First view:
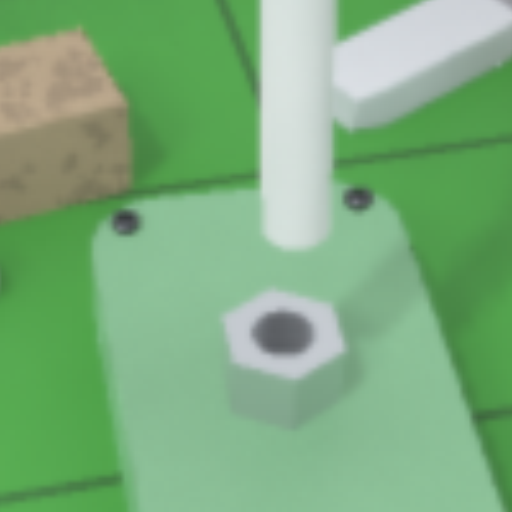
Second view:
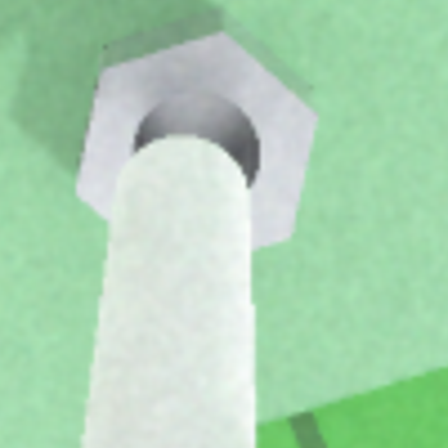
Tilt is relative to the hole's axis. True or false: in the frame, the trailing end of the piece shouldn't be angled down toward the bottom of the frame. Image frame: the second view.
True
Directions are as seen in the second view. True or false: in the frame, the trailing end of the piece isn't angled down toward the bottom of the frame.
False
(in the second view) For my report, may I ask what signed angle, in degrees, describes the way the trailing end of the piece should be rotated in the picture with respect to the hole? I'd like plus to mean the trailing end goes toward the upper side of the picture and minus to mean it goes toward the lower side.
+2°
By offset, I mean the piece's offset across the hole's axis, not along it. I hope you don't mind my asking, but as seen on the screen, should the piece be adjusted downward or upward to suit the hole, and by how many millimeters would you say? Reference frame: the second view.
Downward, 1 mm
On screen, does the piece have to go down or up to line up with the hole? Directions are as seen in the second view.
Down
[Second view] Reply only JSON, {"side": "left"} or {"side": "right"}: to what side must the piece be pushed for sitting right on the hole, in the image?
{"side": "right"}
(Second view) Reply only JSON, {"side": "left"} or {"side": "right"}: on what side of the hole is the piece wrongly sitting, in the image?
{"side": "left"}
